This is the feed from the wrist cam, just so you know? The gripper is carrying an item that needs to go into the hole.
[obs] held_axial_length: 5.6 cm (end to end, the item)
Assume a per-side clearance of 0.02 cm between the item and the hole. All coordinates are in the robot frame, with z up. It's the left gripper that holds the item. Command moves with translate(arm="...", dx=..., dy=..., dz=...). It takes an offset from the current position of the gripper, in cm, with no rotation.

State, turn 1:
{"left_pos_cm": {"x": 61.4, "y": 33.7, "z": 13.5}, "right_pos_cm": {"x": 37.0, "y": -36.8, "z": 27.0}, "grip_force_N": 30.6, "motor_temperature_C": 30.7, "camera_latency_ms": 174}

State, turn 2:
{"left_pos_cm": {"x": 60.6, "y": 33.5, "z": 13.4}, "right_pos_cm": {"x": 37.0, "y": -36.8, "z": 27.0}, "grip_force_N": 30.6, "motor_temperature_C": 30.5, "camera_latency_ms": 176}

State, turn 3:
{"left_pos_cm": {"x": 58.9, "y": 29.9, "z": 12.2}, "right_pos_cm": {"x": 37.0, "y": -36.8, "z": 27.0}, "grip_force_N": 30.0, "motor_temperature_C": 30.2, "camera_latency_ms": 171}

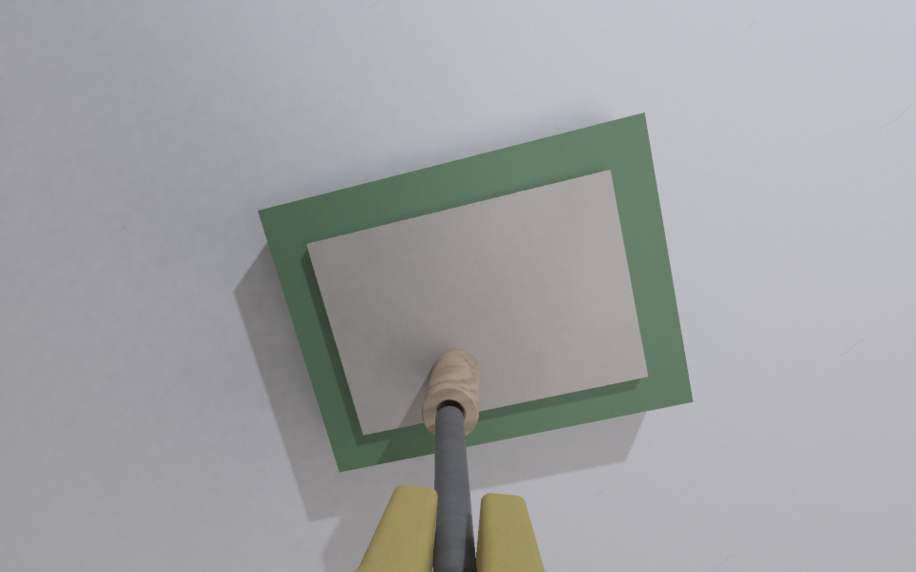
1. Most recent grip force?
30.0 N
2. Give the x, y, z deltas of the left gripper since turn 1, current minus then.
{"x": -2.5, "y": -3.8, "z": -1.3}
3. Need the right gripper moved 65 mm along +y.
translate(arm="right", dx=0.0, dy=6.5, dz=0.0)
